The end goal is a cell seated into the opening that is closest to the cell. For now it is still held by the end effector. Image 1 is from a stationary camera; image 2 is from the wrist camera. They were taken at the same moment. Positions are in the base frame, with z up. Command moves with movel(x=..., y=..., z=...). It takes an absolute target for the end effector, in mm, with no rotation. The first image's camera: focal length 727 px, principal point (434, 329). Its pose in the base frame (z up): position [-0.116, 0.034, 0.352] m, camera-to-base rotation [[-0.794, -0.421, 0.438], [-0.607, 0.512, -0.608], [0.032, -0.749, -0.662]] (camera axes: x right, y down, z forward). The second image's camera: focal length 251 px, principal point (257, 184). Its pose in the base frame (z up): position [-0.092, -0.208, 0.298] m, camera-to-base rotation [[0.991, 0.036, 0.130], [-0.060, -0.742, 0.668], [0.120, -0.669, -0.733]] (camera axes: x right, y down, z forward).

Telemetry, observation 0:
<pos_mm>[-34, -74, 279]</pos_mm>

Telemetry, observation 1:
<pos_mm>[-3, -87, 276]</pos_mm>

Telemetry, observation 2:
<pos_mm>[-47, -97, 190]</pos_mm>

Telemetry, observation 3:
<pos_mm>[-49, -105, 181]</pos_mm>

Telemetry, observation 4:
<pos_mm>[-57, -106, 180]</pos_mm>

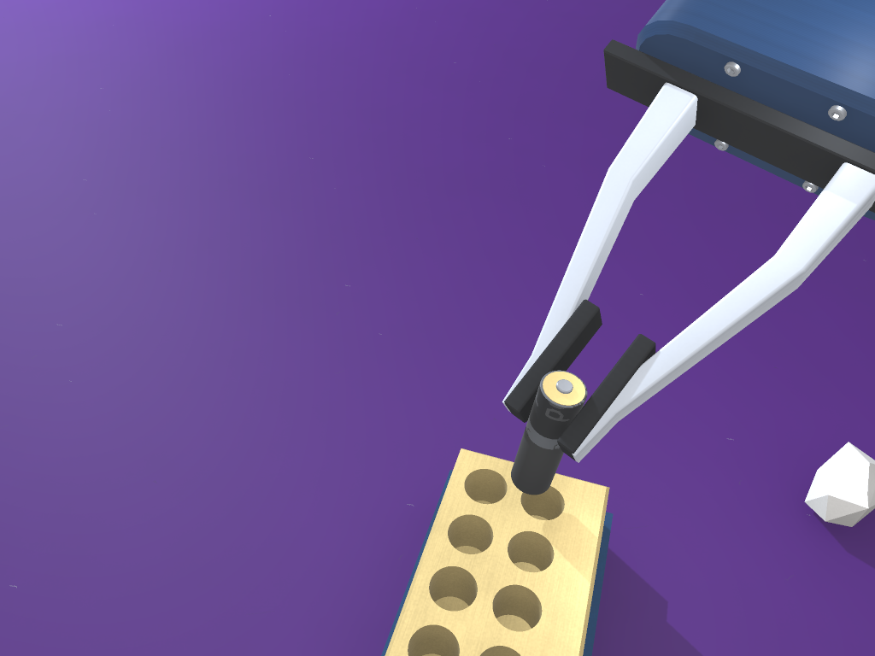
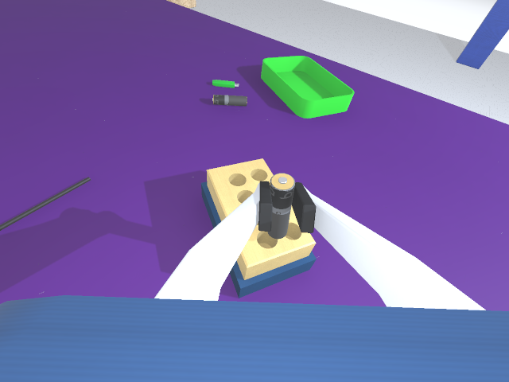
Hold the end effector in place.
movel(x=-57, y=-106, z=180)
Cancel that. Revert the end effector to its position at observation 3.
movel(x=-49, y=-105, z=181)
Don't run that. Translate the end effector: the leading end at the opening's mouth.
movel(x=-63, y=-107, z=170)
